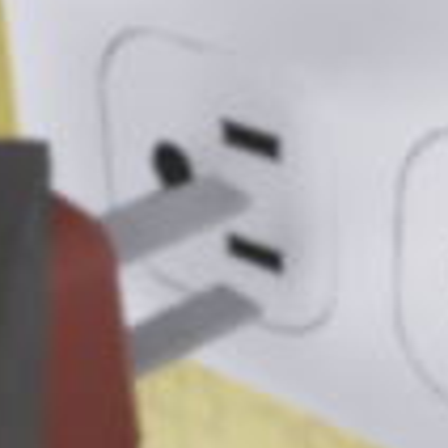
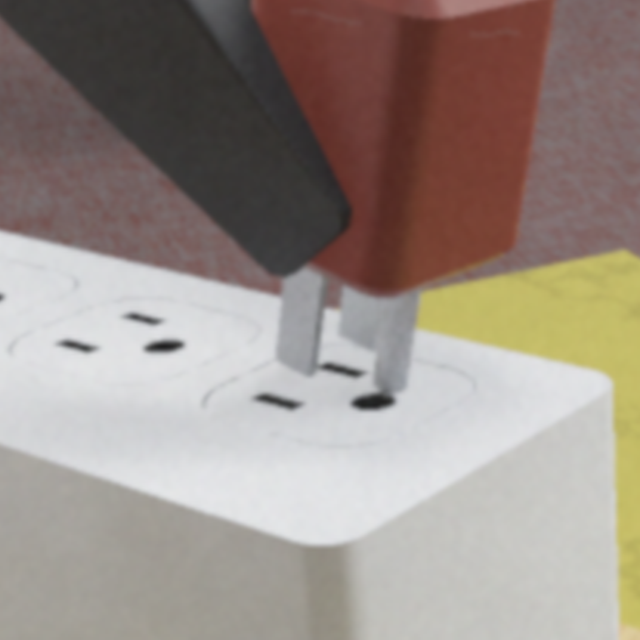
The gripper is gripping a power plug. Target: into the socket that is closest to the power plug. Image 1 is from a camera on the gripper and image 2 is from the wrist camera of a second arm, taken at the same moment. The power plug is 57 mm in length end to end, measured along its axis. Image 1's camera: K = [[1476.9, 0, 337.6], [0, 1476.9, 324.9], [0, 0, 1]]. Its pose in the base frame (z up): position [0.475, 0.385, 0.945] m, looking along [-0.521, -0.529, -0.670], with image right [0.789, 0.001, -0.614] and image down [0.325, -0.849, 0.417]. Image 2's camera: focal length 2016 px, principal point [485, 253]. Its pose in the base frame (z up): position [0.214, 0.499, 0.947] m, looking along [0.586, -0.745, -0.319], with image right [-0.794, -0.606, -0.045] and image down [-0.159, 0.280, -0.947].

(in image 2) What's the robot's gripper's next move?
Tilt the power plug's tail end 10° to the left and 5° away from the viewer, pivoting on its tip. Move the power plug 2 mm to the left and 3 mm toward the viewer. Then push it straight in.
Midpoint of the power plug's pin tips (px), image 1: [209, 226]
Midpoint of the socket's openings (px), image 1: [214, 184]
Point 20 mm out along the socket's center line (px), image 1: [70, 259]
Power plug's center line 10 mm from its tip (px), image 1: [128, 263]
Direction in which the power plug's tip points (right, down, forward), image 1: [0.75, -0.40, 0.53]
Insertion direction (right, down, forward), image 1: [0.61, -0.42, 0.67]
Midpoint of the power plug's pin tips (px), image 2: [355, 370]
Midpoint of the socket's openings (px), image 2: [339, 393]
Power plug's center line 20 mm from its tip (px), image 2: [374, 232]
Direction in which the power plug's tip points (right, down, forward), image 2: [-0.14, 0.91, 0.38]
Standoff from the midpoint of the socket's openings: 2 mm
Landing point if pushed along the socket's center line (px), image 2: [356, 382]
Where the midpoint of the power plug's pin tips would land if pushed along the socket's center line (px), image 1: [219, 220]
